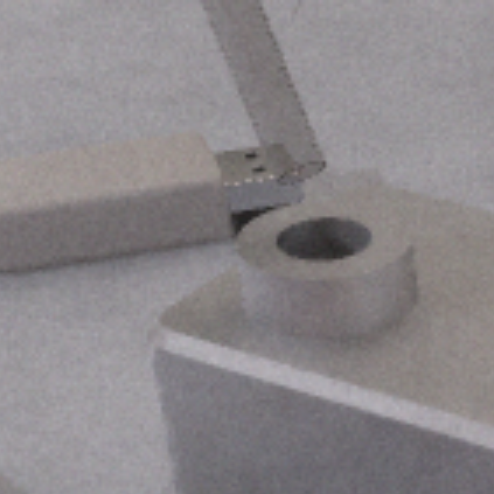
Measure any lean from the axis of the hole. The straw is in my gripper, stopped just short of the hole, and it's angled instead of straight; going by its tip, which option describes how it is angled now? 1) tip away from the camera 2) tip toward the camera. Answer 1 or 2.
2
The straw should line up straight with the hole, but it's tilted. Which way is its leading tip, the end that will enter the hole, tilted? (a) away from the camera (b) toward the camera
b
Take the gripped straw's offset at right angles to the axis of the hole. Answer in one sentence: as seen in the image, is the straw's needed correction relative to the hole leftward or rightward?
Its needed correction is rightward.
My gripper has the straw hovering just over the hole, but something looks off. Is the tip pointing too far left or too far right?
Too far right.
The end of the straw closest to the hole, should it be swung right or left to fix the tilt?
It should be swung left.
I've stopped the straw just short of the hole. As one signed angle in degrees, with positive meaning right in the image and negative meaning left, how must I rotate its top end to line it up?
16°
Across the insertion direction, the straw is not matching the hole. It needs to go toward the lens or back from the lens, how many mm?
Toward the lens, 3 mm.
